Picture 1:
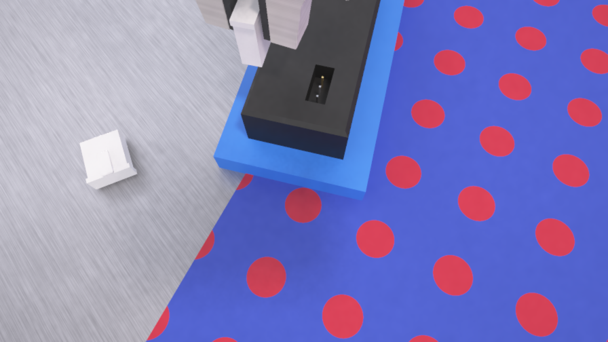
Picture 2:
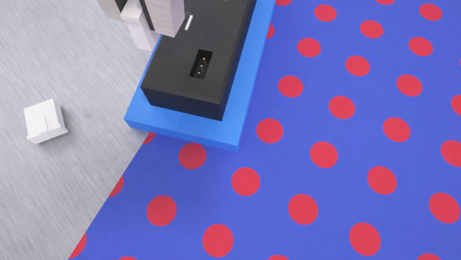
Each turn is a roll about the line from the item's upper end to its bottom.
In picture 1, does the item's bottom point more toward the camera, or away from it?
Away
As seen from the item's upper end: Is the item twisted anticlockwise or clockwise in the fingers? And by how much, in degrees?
Anticlockwise, 7°
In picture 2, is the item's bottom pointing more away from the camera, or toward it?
Away
